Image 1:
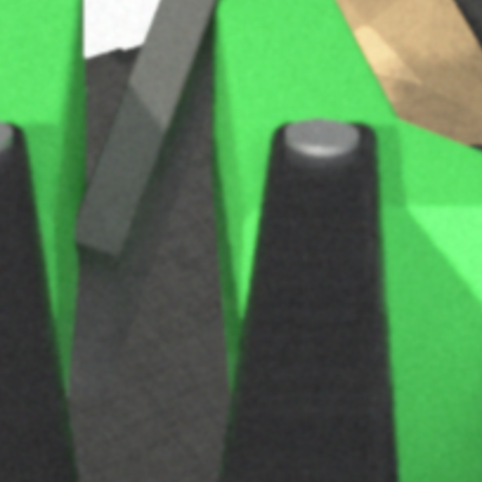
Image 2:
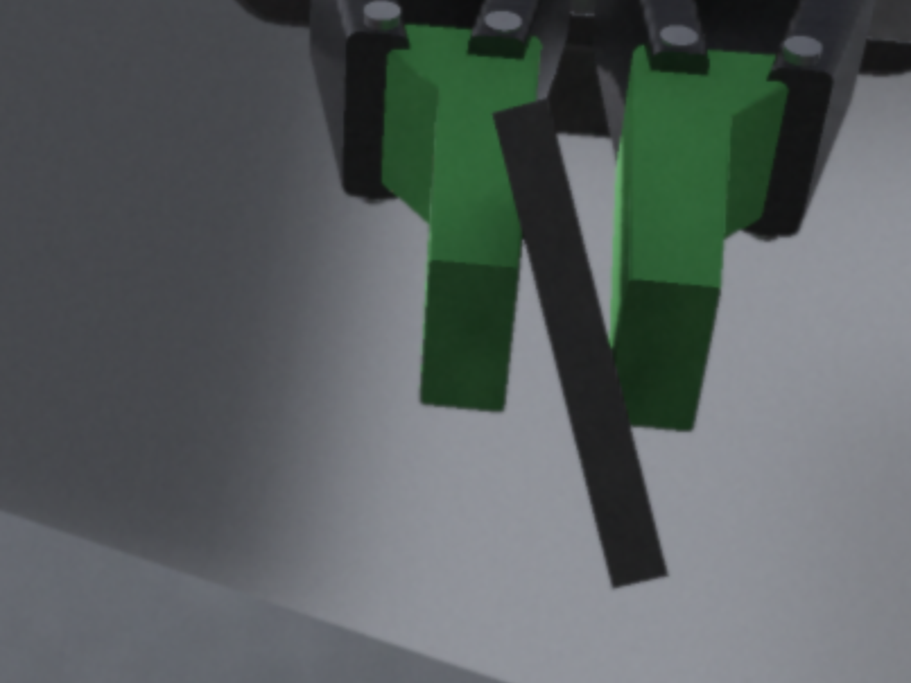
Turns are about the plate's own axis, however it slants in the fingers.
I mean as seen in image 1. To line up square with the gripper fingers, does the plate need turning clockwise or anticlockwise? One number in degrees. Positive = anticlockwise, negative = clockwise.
20

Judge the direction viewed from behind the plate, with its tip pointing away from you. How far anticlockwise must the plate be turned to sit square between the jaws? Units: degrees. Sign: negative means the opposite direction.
20

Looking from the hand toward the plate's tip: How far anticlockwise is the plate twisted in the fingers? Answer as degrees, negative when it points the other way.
-20
